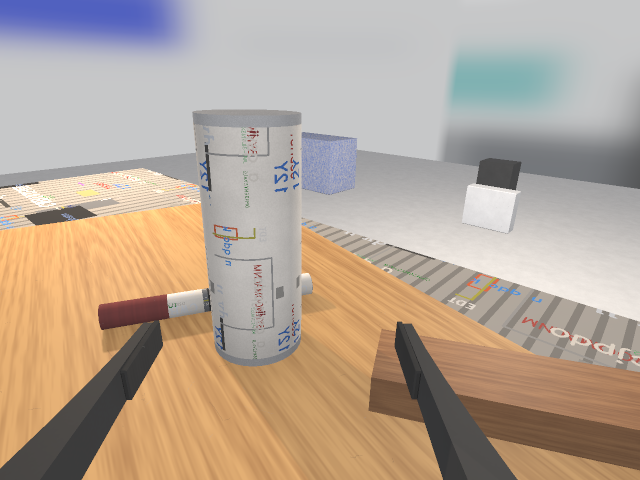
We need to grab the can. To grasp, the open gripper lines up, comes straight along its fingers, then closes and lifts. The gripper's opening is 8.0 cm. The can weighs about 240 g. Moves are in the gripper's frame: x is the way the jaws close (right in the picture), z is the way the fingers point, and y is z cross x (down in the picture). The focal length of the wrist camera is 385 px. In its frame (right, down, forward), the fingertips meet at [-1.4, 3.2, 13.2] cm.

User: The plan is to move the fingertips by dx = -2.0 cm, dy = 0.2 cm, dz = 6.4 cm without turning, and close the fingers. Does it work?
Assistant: No.

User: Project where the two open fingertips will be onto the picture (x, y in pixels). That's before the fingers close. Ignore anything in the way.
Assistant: [167, 258] and [329, 260]

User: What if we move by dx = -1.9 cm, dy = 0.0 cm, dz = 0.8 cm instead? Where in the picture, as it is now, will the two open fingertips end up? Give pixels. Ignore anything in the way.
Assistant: [114, 320] and [338, 321]

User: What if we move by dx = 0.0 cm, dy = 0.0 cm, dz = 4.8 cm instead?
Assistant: [199, 271] and [374, 272]
